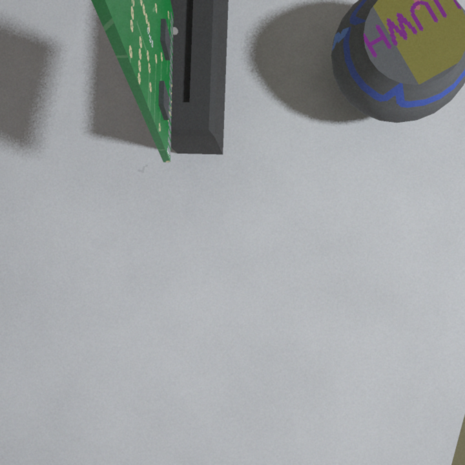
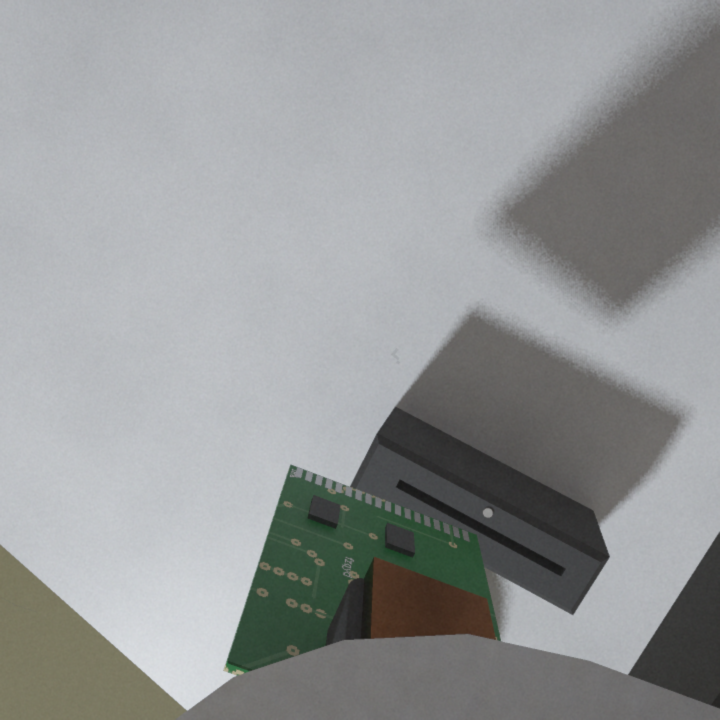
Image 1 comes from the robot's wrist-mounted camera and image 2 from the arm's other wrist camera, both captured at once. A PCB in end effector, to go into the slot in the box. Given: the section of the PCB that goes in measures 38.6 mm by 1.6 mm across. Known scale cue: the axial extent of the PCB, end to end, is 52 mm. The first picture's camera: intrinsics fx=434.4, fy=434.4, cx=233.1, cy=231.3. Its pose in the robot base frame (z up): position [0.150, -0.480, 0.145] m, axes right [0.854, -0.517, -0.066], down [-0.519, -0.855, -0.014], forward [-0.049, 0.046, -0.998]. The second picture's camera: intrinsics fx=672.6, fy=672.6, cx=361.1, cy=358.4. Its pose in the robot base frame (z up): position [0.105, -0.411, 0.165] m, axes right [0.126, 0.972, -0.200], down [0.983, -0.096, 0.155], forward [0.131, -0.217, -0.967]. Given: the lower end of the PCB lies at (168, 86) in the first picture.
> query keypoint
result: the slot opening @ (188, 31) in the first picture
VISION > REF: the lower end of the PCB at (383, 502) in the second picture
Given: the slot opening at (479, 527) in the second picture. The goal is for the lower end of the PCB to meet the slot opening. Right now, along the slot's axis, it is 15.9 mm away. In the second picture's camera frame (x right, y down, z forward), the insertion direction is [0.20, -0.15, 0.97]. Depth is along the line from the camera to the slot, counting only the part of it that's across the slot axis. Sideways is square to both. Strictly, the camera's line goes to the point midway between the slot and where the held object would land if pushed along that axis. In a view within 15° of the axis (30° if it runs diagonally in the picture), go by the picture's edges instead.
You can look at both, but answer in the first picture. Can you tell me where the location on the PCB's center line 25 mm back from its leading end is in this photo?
(147, 11)
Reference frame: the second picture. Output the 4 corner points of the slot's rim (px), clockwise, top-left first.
(399, 479), (566, 568), (561, 576), (395, 487)
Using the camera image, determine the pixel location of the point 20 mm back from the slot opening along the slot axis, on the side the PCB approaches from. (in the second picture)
(476, 570)
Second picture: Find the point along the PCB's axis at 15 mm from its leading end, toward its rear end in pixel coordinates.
(382, 546)
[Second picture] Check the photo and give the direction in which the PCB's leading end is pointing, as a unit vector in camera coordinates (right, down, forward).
[0.04, -0.29, 0.96]
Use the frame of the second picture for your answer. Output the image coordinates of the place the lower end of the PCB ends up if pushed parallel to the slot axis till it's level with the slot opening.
(395, 476)
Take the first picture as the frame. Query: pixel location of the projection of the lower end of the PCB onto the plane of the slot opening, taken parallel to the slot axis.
(181, 106)
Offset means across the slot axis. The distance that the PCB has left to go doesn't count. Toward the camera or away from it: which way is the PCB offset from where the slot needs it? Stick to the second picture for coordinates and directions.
Toward
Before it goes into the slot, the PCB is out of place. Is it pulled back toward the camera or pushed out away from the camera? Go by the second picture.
Pulled back
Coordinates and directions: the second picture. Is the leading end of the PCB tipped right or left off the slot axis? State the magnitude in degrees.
Left, 11°
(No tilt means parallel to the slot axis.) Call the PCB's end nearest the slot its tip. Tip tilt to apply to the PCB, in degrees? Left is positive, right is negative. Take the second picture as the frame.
-11°
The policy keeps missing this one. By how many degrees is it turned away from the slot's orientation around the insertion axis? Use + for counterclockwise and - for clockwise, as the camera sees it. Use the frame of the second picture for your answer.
3°
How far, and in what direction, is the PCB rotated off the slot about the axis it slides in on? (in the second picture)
3 degrees counterclockwise
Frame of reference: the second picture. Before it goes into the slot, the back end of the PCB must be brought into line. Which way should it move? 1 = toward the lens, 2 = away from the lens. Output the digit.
1
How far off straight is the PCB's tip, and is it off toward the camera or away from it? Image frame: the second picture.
6°, toward the camera
